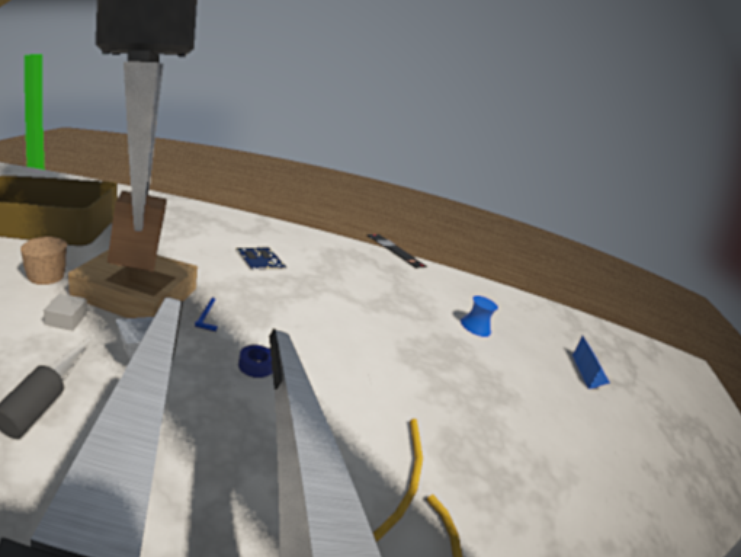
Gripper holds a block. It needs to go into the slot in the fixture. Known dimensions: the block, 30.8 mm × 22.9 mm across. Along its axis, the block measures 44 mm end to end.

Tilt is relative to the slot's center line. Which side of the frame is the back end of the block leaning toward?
Right
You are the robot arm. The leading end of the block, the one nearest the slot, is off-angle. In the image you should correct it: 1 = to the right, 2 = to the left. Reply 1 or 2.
1
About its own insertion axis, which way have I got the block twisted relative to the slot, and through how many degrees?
Counterclockwise, through 26.9 degrees.
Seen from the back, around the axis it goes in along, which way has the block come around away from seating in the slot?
Counterclockwise
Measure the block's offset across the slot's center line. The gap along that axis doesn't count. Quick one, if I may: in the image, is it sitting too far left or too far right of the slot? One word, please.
left
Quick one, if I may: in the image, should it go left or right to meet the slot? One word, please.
right
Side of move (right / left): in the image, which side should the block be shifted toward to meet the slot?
Right
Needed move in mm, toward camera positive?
4.0 mm
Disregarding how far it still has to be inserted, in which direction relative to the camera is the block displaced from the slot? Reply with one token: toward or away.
away
